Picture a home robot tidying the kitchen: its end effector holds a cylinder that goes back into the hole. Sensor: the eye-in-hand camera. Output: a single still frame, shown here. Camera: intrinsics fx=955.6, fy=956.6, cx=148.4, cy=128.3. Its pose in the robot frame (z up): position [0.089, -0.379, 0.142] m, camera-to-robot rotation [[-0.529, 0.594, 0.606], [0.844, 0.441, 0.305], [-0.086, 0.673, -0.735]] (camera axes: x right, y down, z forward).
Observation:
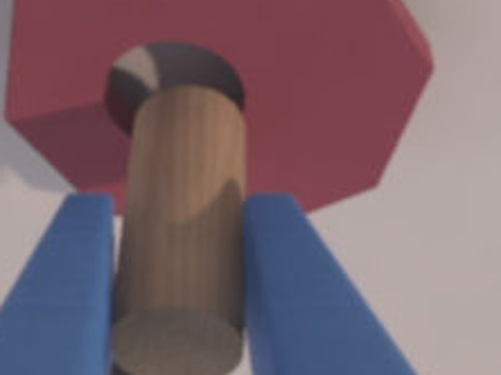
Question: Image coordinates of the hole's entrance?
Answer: (173, 98)
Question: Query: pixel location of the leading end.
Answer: (189, 128)
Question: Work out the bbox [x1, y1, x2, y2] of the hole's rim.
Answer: [103, 40, 245, 150]
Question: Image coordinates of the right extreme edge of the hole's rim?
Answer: (245, 104)
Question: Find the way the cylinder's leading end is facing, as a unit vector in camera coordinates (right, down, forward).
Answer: [0.07, -0.67, 0.74]
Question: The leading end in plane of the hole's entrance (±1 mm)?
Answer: Yes
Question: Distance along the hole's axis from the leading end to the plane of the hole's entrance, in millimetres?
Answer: 0.3 mm
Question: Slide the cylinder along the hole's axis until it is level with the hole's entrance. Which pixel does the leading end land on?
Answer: (189, 127)
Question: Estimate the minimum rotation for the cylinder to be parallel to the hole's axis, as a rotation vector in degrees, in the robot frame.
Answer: [1, 0, 0]
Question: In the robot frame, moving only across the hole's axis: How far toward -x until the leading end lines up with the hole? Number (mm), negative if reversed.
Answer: 3.7
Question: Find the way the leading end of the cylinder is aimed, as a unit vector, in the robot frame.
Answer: [0.01, -0.01, -1.00]
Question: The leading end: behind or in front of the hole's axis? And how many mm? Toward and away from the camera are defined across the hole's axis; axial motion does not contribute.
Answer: Behind, 5.8 mm
